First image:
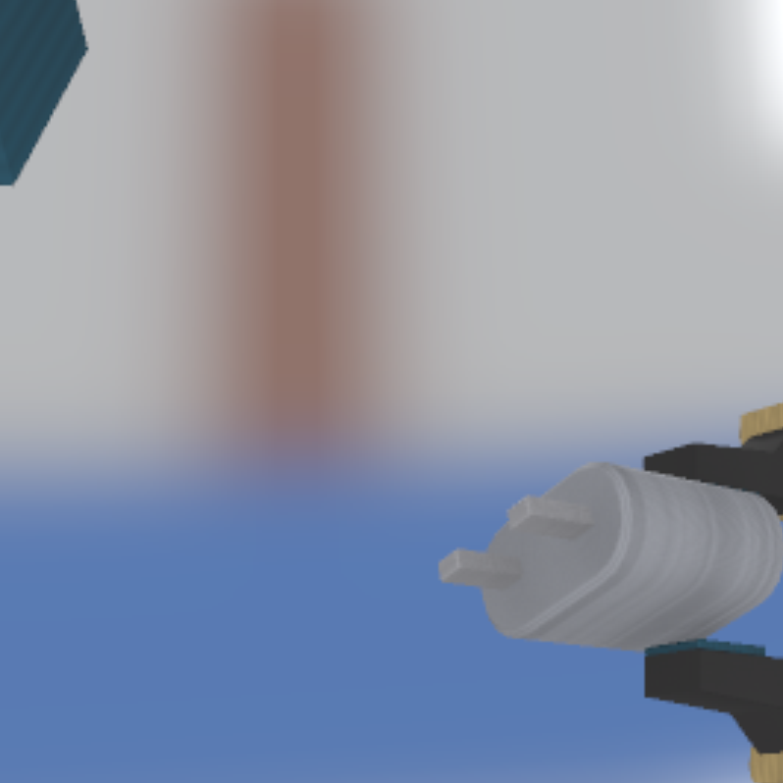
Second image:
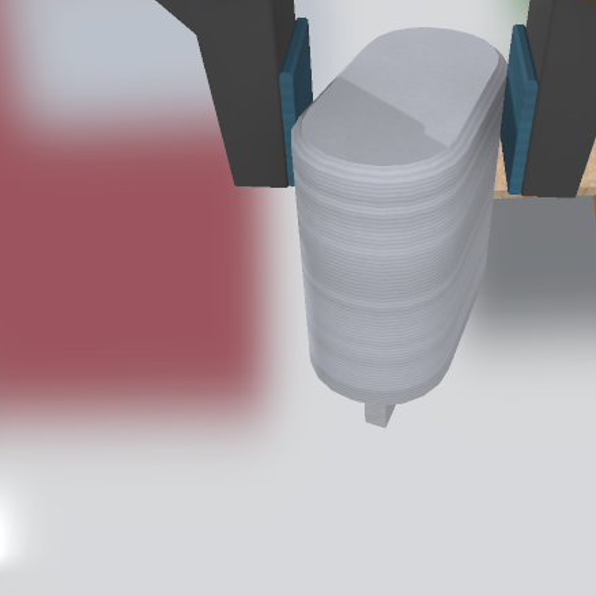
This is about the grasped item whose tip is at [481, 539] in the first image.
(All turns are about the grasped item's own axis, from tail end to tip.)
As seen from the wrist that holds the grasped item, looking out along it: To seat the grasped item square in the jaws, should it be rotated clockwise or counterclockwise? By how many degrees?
18° counterclockwise
